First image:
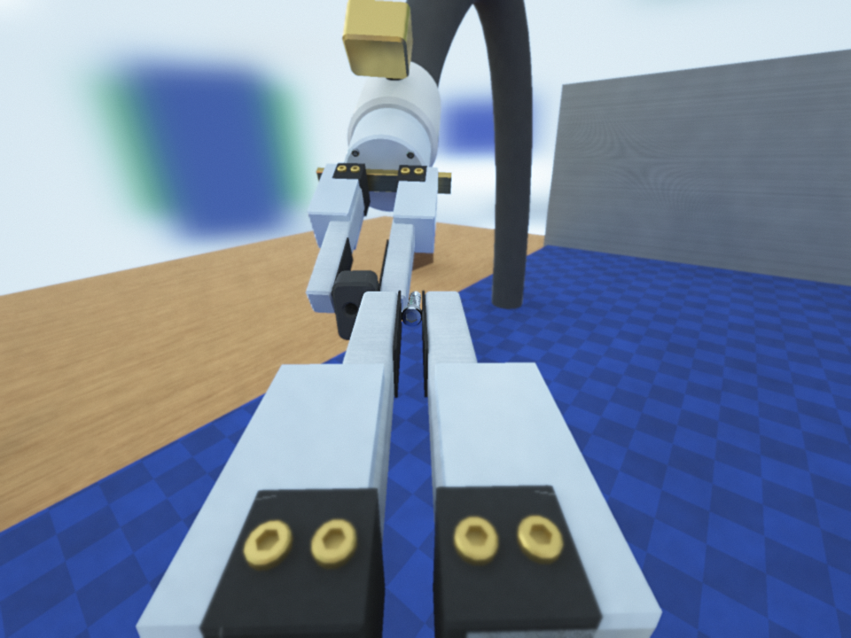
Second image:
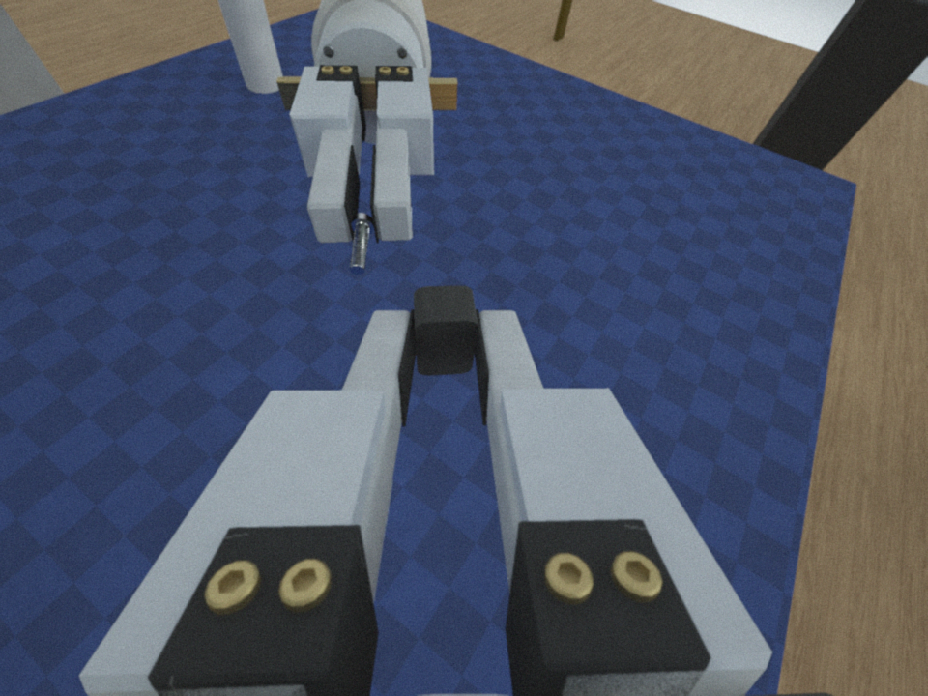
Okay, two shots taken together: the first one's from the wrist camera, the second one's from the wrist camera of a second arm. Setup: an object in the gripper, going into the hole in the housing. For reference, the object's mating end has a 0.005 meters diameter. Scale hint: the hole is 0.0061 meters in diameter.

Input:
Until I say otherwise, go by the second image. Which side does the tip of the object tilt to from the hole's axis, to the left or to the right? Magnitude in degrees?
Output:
left, 3°
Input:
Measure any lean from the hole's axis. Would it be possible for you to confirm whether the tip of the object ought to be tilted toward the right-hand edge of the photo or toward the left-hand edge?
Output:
It ought to be tilted toward the right-hand edge.
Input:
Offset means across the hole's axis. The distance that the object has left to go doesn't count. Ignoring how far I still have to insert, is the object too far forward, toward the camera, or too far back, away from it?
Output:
It's too far forward.
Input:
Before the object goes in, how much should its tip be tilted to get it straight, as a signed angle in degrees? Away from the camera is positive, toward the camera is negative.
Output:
-6°
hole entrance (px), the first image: (350,310)
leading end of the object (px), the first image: (415,296)
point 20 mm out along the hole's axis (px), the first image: (343,332)
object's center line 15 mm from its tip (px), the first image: (413,309)
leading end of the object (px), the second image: (357,270)
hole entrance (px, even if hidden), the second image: (448,309)
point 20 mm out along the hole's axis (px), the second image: (443,269)
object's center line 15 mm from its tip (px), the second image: (361,237)
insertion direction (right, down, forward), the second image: [0.11, 0.81, -0.57]
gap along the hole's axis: 9.5 mm
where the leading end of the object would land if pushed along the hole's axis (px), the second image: (355,291)
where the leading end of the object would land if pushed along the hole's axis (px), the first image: (415,287)
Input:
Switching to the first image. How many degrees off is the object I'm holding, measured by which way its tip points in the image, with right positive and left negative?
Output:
5°
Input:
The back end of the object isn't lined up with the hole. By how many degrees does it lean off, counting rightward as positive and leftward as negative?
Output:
-5°
